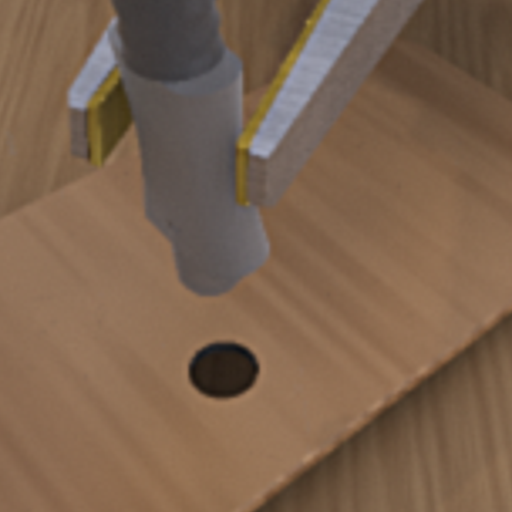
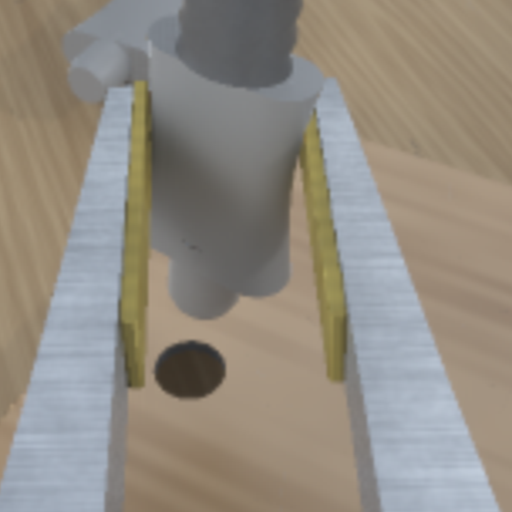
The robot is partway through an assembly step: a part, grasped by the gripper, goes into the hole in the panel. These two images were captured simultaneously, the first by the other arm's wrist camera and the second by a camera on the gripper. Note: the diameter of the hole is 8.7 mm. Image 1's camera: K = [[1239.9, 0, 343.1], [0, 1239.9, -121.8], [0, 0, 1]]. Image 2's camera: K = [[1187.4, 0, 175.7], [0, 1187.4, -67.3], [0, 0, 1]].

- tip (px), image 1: [213, 275]
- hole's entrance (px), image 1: [223, 369]
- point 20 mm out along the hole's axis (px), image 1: [224, 249]
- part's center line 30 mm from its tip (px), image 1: [177, 71]
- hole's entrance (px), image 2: [189, 369]
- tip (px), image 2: [202, 297]
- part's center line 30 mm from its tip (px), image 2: [230, 79]
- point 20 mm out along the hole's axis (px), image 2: [182, 247]
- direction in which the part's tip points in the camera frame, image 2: [-0.09, 0.88, 0.47]
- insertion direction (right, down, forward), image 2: [0.04, 0.87, 0.50]
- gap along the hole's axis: 13.7 mm
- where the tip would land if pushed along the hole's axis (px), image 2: [206, 379]
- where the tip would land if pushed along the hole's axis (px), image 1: [213, 355]
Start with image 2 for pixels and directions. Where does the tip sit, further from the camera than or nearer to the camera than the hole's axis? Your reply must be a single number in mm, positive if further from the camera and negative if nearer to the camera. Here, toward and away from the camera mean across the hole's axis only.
-1.6
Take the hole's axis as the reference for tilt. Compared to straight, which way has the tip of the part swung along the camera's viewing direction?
Toward the camera
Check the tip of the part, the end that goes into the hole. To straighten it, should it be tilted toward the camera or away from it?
Away from it
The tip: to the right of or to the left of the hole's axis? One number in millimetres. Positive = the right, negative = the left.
1.9
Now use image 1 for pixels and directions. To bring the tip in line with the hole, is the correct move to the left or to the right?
right
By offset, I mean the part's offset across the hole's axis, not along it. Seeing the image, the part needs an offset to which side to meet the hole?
The right
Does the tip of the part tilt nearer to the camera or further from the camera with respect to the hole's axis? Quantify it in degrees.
nearer, 1°
